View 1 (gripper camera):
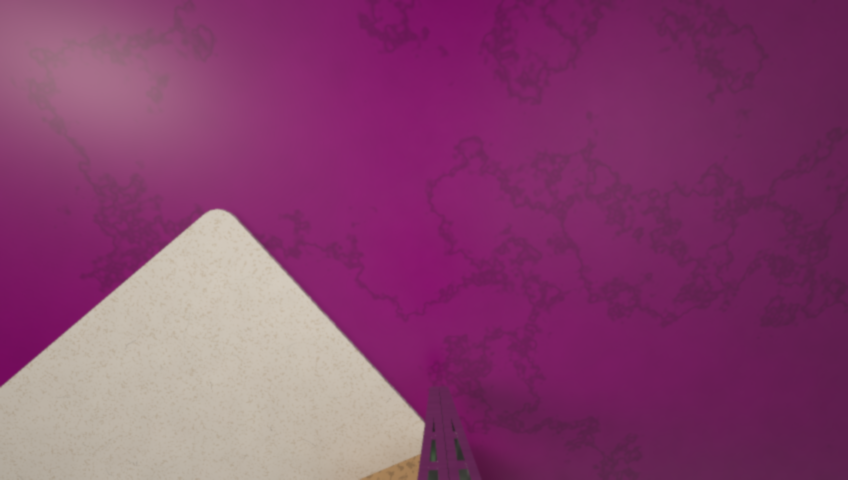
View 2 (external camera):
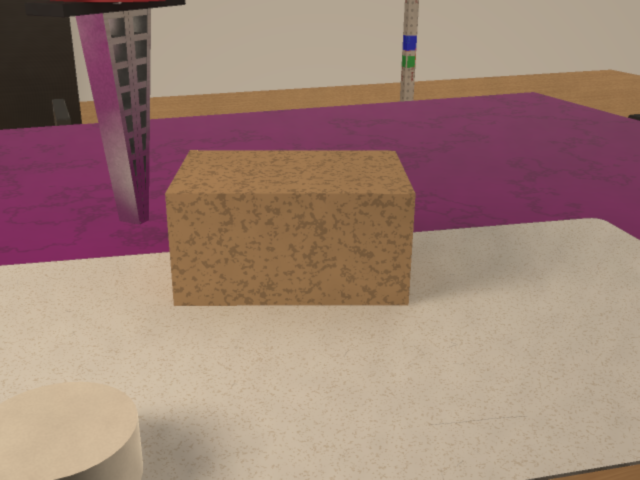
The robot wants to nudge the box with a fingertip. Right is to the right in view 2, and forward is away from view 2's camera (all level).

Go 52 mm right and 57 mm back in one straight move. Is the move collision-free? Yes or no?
No
